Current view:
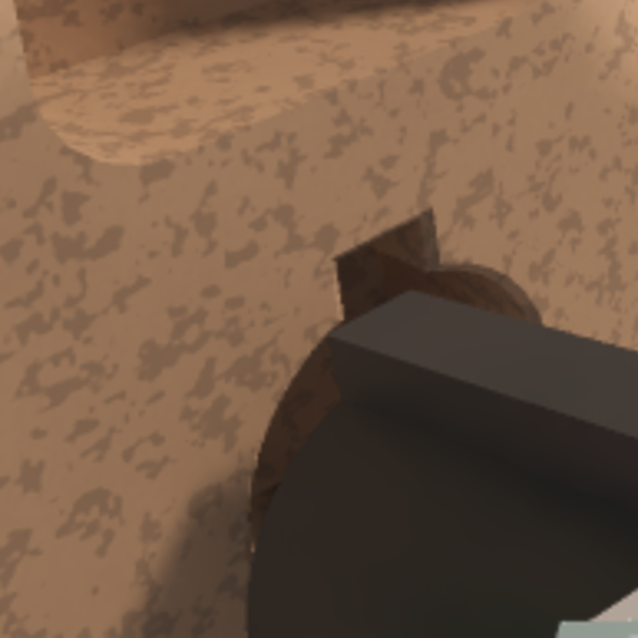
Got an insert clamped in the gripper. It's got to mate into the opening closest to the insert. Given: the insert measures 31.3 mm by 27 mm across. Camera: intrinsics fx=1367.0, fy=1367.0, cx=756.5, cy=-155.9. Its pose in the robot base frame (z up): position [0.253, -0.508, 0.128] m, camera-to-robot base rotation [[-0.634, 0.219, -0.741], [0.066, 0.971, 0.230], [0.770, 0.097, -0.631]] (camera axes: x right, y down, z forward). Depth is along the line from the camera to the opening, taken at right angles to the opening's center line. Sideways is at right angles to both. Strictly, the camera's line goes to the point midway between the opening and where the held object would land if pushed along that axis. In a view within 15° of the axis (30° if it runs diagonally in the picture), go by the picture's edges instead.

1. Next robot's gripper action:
Swing the insert's rear end 5 degrees down in the image and 8 degrees away from the camera, pivoting on its leading end. Shift the insert 5.1 mm up in the image and 3.5 mm away from the camera. Then slide it straight in.
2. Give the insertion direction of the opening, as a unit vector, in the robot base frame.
[0.00, 0.00, -1.00]
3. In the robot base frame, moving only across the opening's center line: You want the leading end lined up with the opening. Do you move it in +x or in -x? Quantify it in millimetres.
-x, 6.1 mm
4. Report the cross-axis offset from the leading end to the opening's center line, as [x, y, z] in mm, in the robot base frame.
[-6.1, -0.1, 0.0]
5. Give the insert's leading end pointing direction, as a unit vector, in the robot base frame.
[-0.01, 0.16, -0.99]
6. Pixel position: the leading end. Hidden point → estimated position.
[421, 541]
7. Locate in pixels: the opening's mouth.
[413, 446]
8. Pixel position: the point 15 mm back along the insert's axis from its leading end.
[555, 605]
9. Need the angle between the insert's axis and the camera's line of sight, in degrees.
40 degrees
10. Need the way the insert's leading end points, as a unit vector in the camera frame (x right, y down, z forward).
[-0.74, 0.06, 0.66]
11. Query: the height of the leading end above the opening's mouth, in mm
9.2 mm
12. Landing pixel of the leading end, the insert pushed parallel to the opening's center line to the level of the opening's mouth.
[348, 491]
